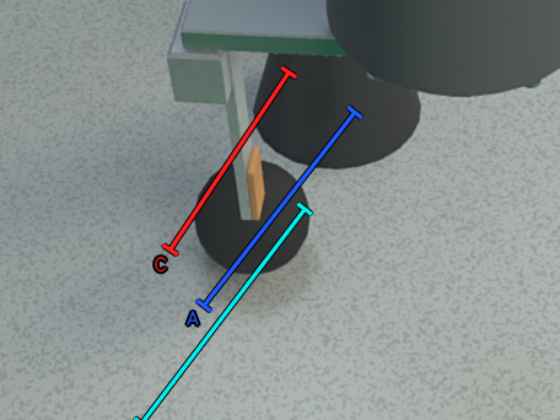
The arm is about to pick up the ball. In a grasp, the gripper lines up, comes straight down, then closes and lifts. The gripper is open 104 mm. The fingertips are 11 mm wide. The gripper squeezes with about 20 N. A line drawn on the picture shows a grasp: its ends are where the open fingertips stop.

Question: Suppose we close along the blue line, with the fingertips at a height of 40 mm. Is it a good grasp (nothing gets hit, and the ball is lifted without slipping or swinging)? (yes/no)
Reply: no
